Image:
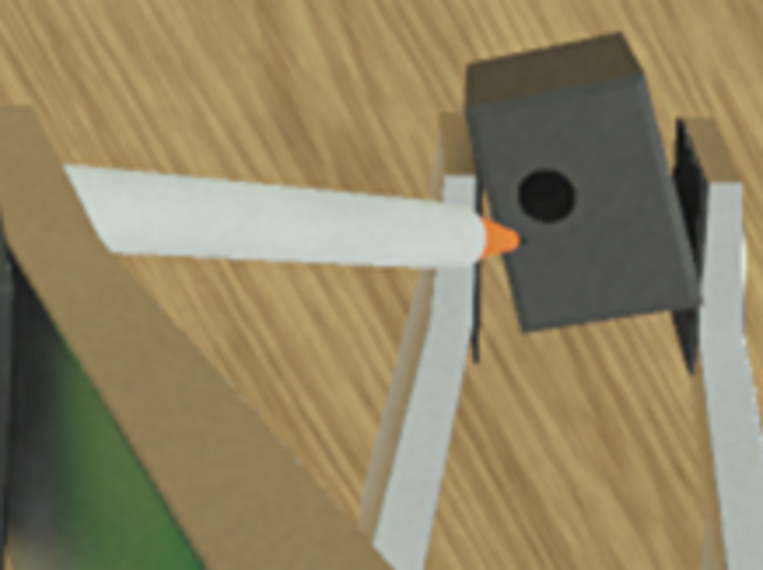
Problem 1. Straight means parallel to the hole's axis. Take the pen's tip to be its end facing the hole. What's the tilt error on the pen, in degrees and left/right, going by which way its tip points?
28° right
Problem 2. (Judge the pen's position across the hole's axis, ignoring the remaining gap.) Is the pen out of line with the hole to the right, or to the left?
left
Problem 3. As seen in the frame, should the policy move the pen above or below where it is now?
Below
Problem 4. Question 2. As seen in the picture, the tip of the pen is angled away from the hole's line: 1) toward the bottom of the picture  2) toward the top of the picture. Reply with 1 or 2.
1
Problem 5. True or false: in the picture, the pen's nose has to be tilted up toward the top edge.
True
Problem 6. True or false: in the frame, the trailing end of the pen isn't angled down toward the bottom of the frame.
True
